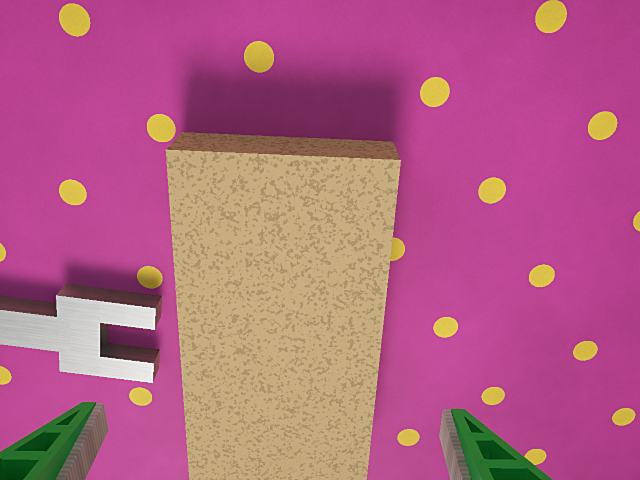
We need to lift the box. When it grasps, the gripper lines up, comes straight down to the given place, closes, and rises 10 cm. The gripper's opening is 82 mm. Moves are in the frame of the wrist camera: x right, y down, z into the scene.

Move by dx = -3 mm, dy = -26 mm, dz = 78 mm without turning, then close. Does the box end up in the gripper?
Yes

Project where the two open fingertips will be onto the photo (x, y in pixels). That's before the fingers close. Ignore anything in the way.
(176, 283) and (390, 287)

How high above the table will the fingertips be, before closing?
14 mm
